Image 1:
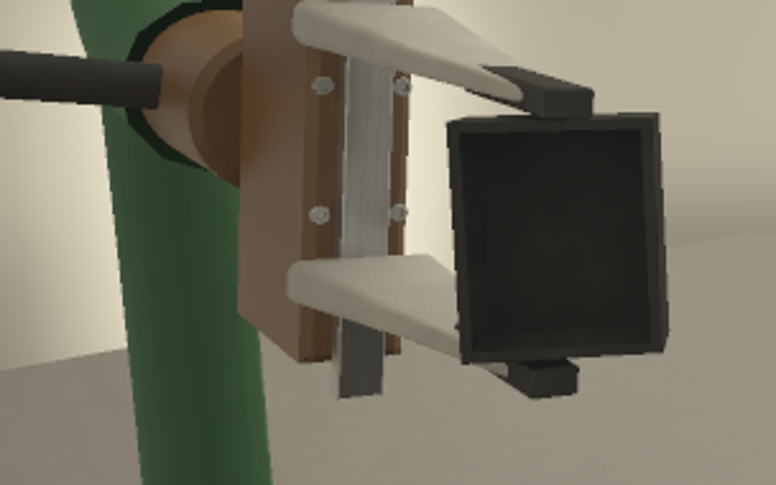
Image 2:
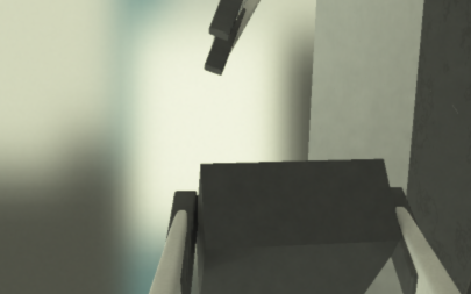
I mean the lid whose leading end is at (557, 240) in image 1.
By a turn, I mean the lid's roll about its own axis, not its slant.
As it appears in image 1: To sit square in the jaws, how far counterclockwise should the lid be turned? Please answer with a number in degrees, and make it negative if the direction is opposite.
-6
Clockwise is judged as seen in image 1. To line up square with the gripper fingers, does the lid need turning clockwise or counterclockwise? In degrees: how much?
Clockwise, 6 degrees
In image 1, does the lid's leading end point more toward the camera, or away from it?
Toward
